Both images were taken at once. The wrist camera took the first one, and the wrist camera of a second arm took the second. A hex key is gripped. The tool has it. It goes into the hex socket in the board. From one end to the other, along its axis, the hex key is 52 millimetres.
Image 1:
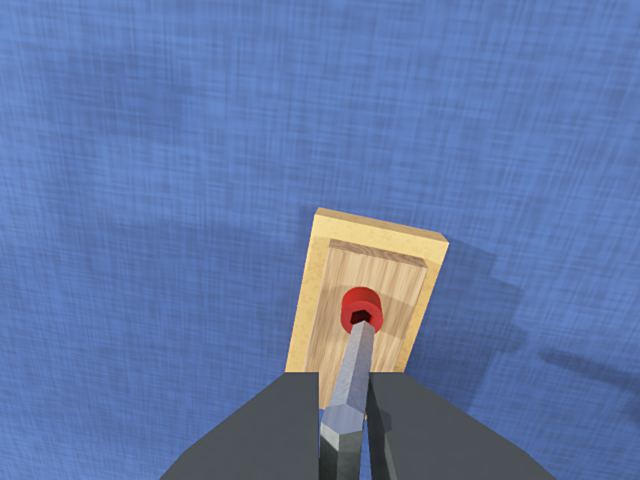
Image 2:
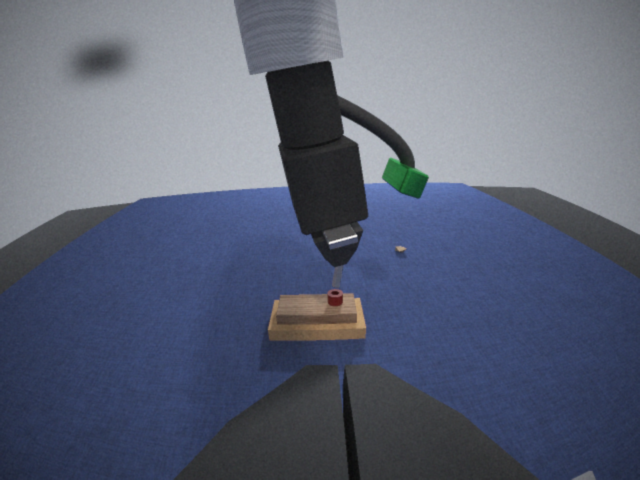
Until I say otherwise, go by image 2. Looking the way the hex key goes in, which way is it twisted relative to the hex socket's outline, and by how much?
Counterclockwise, 10°
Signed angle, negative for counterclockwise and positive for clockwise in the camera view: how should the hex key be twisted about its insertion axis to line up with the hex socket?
10°
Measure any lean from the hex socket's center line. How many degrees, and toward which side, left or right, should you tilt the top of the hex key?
10 degrees, left
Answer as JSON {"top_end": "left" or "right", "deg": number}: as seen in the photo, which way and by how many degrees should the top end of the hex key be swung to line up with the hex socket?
{"top_end": "left", "deg": 10}
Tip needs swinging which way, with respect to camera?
Away from the camera.
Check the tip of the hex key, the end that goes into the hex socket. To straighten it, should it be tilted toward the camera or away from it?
Away from it
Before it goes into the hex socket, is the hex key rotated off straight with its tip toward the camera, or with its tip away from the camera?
It's rotated with its tip toward the camera.
